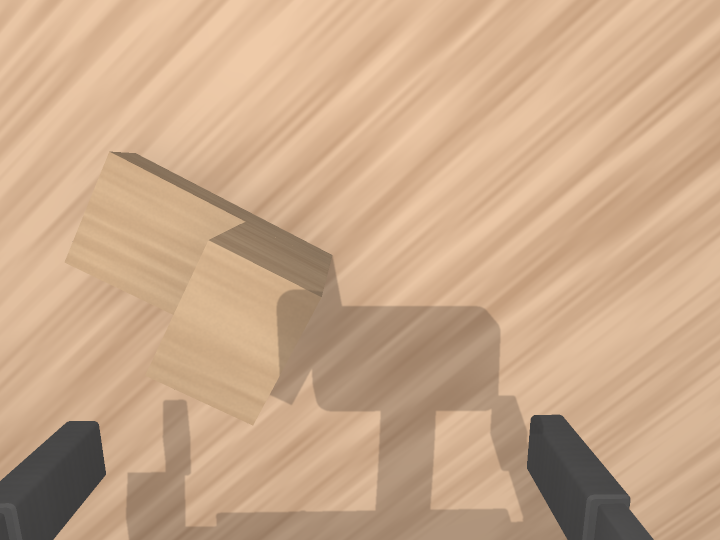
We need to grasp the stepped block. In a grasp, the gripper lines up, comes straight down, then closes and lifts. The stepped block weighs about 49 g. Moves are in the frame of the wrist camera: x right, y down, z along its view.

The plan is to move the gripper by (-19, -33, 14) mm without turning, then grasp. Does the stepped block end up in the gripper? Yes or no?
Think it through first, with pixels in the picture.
Open fingertips: (61, 304) and (440, 299)
Their height above the table: 36 mm
Way in: clear.
The fingers overlap it by 16 mm from their tips.
Width at the pads: 38 mm
Once gripped, the pads press on it head-on.
Weight: about 49 g
Center of mass: (224, 281), 12 mm horizontally from the middle of where it's gripped
The pads can hold that.
Answer: Yes
